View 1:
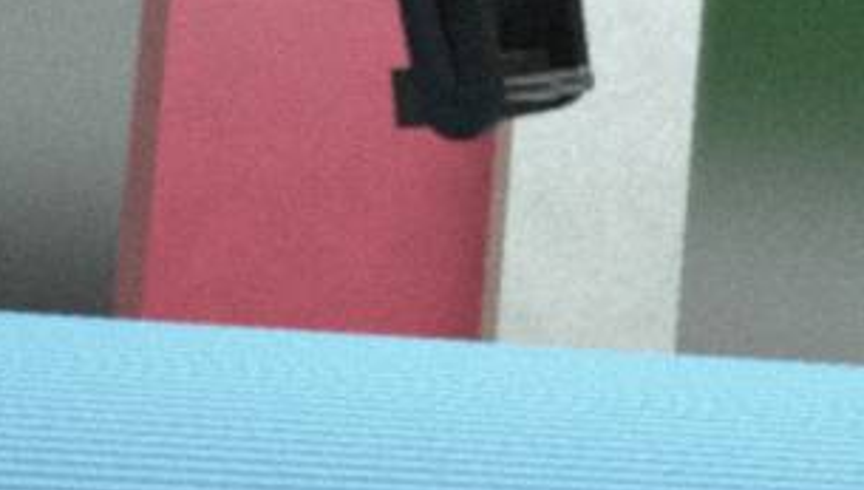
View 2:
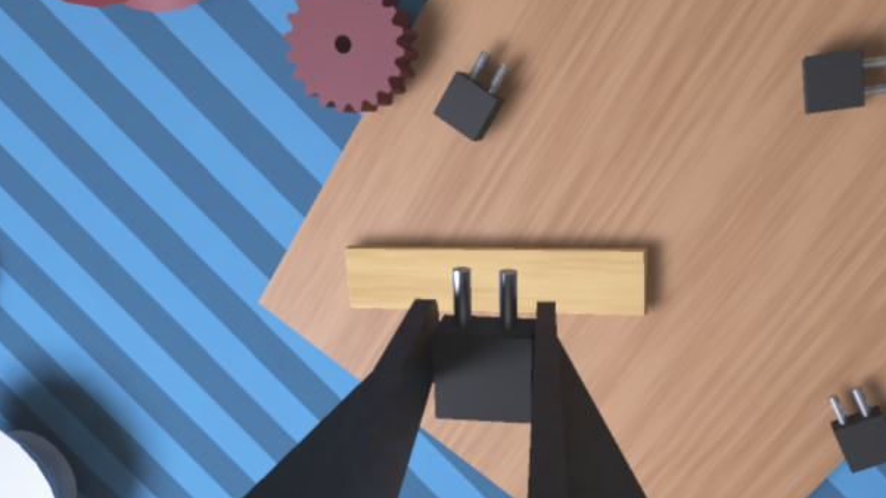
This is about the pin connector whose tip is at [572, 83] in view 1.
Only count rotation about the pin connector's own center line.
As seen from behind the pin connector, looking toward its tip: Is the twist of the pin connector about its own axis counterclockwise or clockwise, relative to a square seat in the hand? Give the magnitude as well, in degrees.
5 degrees counterclockwise
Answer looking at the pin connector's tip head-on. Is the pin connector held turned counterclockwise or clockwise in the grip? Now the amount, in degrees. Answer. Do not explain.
5 degrees clockwise
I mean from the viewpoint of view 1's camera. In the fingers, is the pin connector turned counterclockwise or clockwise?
clockwise
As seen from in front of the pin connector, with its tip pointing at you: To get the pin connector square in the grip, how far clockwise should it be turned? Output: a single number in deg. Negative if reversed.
-5
